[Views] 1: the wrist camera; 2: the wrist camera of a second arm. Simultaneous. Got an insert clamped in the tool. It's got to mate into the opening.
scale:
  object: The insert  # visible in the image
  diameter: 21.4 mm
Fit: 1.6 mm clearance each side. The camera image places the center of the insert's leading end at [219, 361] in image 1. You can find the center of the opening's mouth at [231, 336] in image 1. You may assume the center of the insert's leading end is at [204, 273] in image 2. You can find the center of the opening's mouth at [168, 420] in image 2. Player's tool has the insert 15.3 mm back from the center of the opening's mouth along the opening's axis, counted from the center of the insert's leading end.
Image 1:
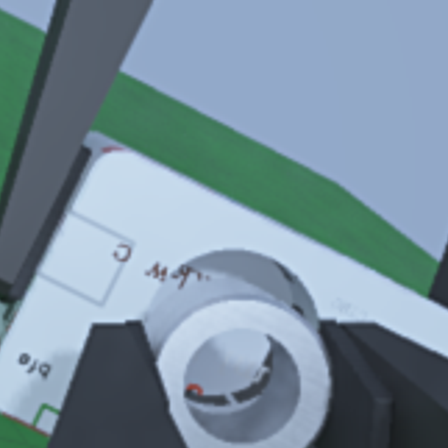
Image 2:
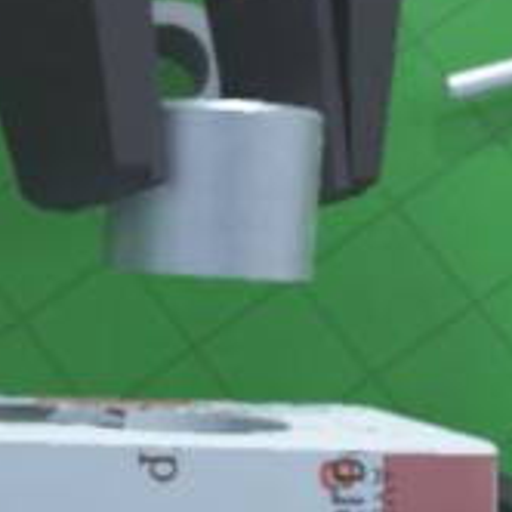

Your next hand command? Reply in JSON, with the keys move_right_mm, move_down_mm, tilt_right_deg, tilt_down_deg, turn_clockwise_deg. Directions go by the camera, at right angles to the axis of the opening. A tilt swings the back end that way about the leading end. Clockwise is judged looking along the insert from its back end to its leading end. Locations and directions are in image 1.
{"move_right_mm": 4.3, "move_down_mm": -0.2, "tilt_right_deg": 1, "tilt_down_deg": 3, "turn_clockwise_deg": 0}
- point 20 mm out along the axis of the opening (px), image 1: [260, 368]
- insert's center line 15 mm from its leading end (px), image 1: [238, 383]
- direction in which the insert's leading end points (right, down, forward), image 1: [0.06, -0.03, 1.00]
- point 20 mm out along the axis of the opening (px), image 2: [173, 227]
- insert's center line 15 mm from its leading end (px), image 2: [214, 129]
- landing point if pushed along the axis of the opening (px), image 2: [201, 419]
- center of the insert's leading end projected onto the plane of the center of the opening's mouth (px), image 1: [201, 337]
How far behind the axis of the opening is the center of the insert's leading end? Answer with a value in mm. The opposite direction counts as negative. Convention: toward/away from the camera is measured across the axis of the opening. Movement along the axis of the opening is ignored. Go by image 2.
3
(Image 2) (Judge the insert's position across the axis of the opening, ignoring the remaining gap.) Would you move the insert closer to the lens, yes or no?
Yes
